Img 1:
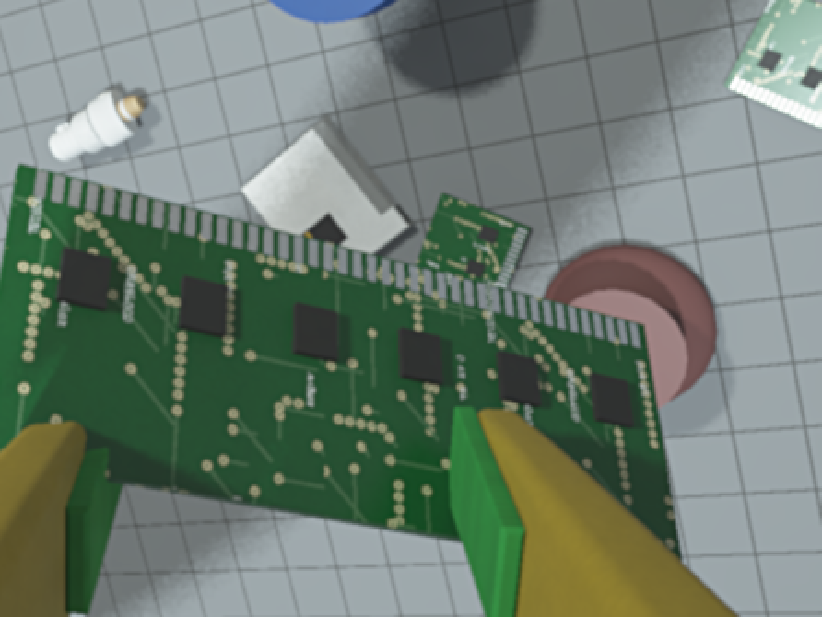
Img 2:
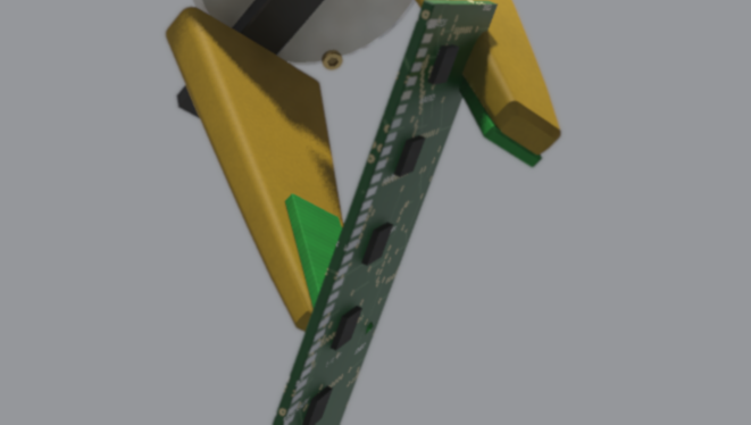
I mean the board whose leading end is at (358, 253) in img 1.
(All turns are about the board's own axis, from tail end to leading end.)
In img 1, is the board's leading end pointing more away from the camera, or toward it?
away

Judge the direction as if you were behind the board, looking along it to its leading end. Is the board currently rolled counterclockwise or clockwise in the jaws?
clockwise

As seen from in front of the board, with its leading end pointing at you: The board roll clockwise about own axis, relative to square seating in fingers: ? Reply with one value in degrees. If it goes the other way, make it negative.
-23

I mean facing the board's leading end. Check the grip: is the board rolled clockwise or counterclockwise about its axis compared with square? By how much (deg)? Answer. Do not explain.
counterclockwise, 23 deg

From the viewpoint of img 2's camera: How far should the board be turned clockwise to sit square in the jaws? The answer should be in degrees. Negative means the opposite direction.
23
